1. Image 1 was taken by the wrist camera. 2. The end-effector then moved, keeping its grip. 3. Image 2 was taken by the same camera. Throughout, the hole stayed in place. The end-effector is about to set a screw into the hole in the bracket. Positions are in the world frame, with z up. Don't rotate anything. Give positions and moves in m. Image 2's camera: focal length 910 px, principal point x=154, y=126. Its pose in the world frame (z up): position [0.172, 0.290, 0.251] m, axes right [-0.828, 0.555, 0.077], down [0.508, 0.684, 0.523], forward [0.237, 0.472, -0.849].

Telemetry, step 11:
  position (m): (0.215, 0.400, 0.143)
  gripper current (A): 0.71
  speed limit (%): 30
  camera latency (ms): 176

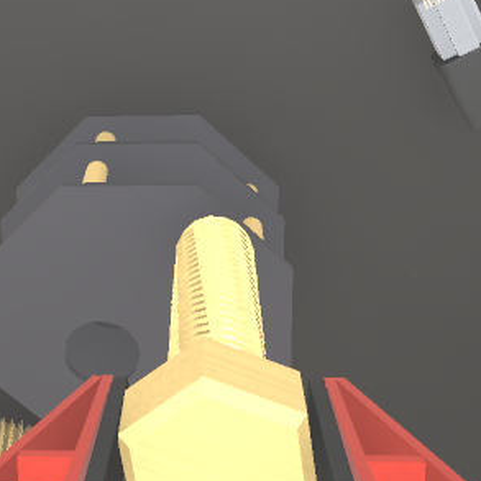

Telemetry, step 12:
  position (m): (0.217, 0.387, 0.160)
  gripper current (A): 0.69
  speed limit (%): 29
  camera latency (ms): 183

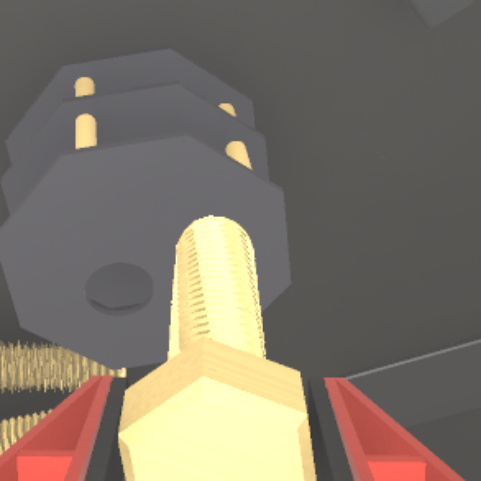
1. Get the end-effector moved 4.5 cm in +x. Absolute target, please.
(0.262, 0.387, 0.160)
